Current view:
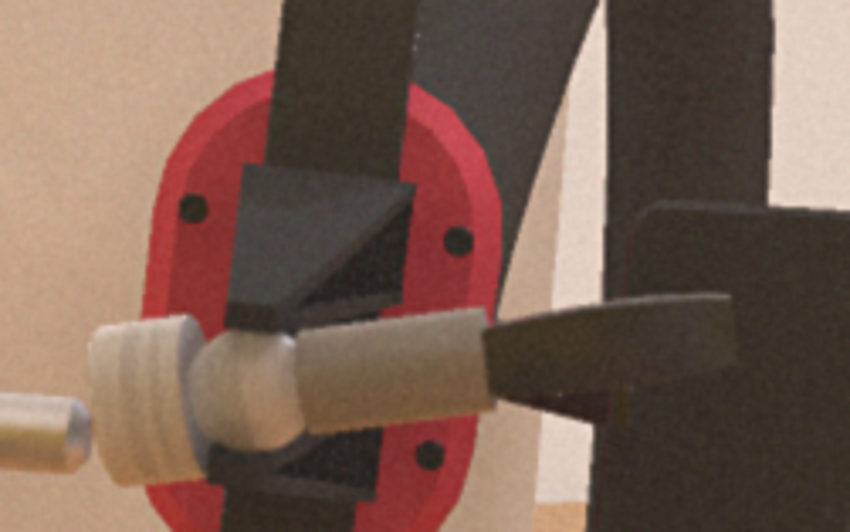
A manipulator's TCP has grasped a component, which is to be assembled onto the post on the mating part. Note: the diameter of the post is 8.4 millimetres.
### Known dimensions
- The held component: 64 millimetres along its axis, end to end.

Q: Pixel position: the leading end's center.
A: [110, 407]
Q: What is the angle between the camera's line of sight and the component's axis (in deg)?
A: 75°
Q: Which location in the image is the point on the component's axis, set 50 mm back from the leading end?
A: [587, 346]
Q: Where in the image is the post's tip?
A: [88, 437]
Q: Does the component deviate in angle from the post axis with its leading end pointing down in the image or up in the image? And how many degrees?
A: down, 11°
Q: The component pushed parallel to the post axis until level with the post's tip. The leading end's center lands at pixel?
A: [81, 405]
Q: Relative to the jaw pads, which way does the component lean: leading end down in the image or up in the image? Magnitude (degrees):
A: down, 15°
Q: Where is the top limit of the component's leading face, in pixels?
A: [101, 327]
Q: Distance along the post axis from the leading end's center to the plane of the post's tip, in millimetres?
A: 3.1 mm
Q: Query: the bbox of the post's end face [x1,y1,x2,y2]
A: [83, 413, 92, 461]
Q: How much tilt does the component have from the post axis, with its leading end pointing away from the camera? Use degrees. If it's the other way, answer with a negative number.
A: 6
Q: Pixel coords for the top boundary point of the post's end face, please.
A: [90, 413]
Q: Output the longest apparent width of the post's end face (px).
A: 48 px
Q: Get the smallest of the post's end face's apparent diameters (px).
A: 8 px
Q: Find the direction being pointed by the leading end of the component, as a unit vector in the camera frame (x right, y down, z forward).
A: [-0.97, 0.11, 0.19]
